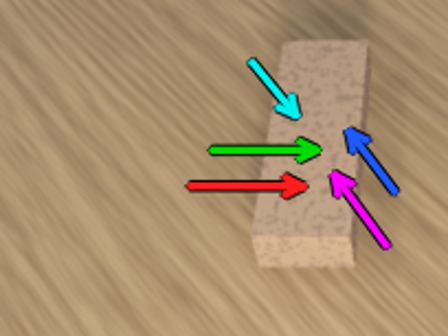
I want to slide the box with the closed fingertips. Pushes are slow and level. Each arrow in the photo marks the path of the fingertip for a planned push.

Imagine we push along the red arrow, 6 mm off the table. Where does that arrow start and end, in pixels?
From (190, 186) to (302, 186)

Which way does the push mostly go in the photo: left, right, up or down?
right

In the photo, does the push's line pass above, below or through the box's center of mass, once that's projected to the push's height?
Below it

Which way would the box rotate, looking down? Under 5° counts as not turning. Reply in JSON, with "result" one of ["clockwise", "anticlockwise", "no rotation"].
{"result": "anticlockwise"}
